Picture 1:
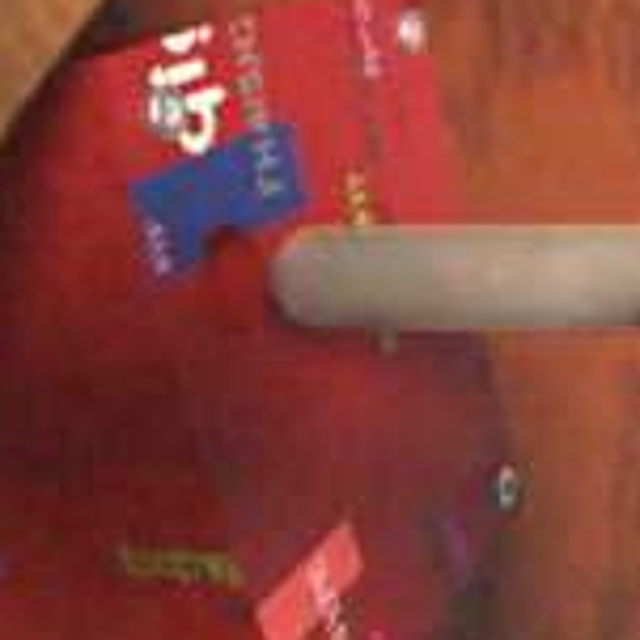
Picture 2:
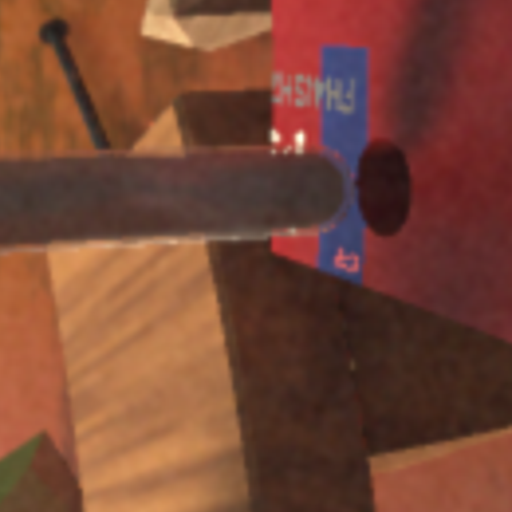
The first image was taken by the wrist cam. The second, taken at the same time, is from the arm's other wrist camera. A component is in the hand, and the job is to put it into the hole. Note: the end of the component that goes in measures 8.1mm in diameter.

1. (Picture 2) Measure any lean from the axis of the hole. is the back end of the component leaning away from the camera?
no
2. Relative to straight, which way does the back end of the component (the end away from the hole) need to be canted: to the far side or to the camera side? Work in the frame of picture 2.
Far side
